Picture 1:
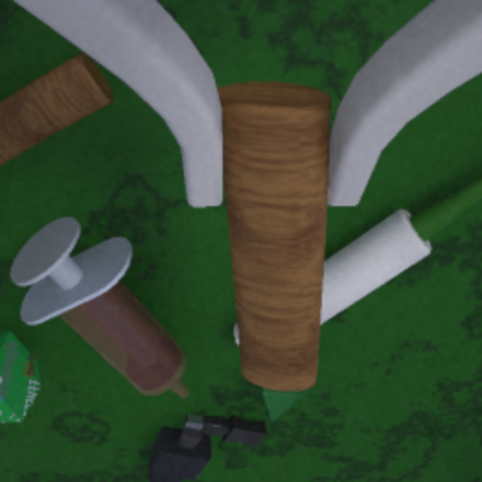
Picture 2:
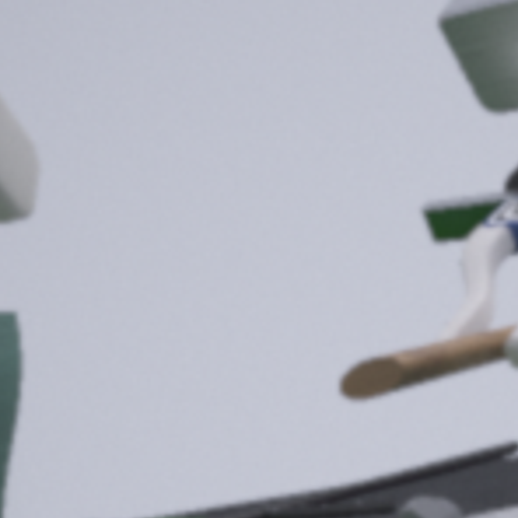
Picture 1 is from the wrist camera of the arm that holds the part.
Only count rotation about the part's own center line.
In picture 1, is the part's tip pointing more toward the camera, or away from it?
away

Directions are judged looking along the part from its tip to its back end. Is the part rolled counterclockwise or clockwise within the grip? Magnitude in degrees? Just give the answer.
counterclockwise, 15.3 deg

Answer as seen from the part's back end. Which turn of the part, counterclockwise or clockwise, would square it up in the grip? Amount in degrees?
counterclockwise, 15.3 deg

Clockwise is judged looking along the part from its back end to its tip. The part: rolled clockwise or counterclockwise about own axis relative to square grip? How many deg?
clockwise, 15.3 deg
